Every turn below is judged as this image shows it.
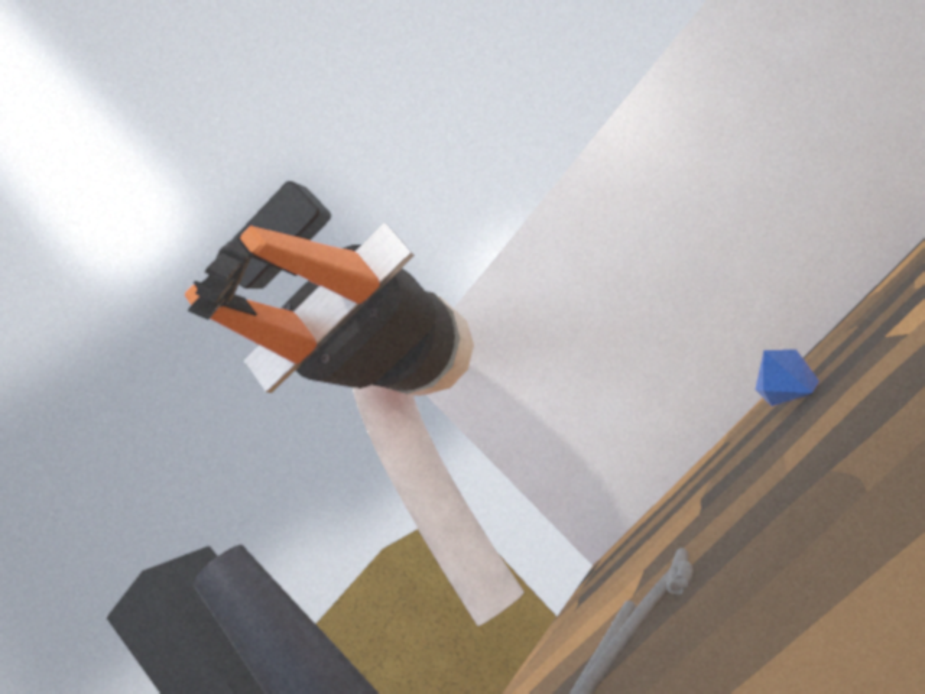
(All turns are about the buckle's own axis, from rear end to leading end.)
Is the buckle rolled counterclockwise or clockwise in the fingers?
Counterclockwise
